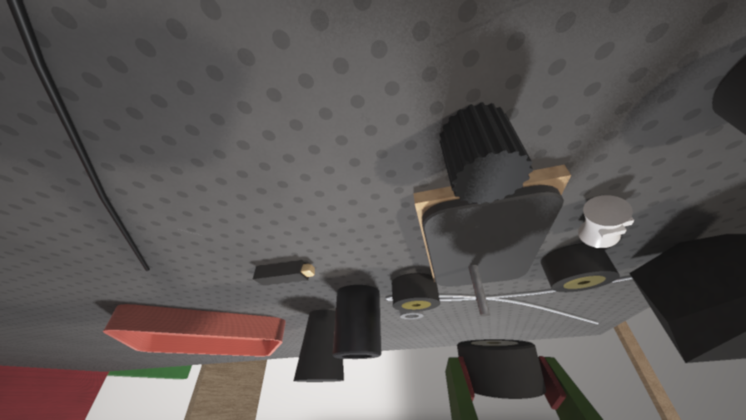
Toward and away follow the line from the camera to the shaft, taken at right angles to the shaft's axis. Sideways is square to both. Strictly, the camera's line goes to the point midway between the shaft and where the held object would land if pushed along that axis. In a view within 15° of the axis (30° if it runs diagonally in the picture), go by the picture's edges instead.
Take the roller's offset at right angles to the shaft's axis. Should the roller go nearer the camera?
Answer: No
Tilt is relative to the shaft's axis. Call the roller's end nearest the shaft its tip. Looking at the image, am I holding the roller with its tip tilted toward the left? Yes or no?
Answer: No
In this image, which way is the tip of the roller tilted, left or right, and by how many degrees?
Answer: Right, 4 degrees
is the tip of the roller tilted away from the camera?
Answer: no
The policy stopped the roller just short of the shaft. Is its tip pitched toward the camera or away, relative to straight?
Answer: Its tip is pitched toward the camera.
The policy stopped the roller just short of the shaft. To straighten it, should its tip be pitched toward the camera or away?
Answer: Its tip should be pitched away from the camera.
